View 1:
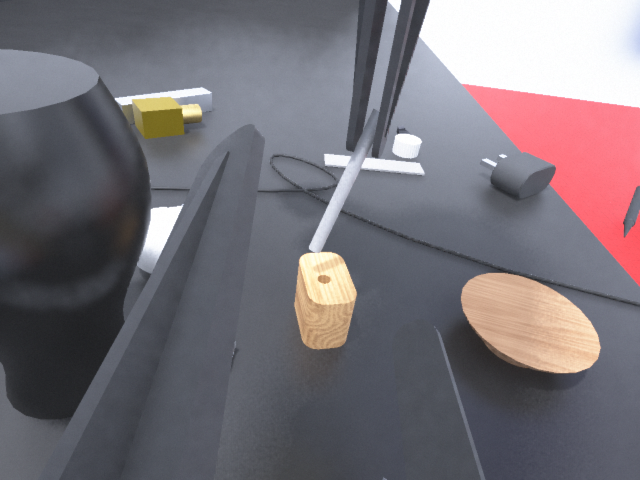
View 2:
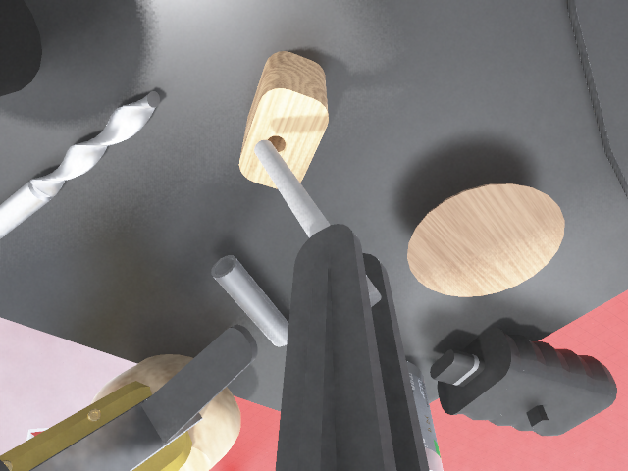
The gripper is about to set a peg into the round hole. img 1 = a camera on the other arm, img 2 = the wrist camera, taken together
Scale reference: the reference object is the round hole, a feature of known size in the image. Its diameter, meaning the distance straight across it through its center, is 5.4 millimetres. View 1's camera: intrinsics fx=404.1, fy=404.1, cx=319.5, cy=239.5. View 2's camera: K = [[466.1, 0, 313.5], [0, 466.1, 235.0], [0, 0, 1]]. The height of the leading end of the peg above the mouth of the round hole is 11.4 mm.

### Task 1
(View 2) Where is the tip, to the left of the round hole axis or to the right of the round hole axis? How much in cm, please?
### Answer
left, 0.3 cm

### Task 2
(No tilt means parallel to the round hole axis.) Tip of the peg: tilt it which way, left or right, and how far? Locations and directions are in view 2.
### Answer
22° to the right

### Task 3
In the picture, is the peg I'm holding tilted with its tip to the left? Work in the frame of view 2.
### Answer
Yes

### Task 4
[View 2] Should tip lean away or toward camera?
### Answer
toward

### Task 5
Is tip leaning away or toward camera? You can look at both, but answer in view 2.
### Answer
away

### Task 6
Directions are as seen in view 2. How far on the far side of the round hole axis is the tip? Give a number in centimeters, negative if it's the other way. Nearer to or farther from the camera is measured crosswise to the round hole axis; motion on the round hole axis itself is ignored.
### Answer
-0.5

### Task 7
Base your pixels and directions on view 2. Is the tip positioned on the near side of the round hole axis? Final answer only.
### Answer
yes

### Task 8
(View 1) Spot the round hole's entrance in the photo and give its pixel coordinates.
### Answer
(324, 278)

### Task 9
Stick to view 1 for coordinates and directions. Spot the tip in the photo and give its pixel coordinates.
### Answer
(314, 249)

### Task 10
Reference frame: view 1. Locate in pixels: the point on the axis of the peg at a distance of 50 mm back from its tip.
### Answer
(371, 129)

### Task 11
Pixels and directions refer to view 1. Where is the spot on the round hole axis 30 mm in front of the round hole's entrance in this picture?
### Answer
(334, 216)

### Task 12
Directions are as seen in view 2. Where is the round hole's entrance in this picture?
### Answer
(276, 144)

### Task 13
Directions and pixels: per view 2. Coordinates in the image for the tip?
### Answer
(263, 148)

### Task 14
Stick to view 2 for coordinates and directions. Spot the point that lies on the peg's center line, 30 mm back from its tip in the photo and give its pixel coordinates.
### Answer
(308, 214)

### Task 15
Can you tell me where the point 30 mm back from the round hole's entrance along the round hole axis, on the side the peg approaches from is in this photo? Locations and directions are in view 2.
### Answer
(270, 211)

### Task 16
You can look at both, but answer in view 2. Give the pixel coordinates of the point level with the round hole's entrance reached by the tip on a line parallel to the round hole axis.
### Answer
(266, 126)

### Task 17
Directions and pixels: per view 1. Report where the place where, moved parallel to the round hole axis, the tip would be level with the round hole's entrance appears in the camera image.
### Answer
(311, 271)
